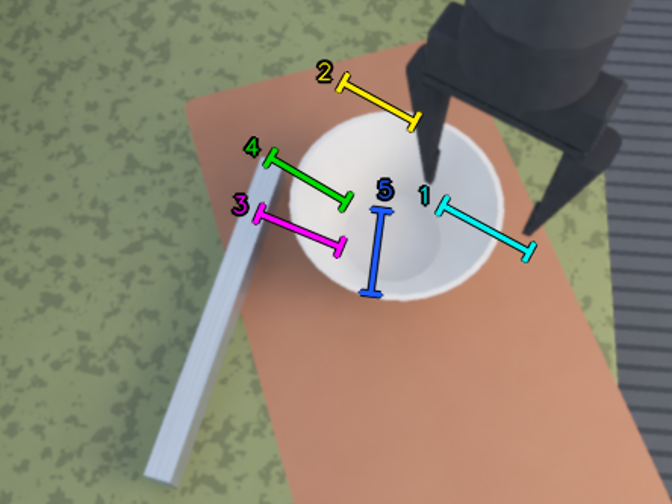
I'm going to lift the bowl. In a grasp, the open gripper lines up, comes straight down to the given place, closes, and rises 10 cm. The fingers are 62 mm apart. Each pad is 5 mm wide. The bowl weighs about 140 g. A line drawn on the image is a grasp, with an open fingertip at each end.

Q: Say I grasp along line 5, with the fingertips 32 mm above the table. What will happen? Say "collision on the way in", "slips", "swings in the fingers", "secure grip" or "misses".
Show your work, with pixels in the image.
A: Open fingertips: (370, 293) and (381, 210)
Way in: a finger hits the bowl at (368, 288).
Answer: collision on the way in
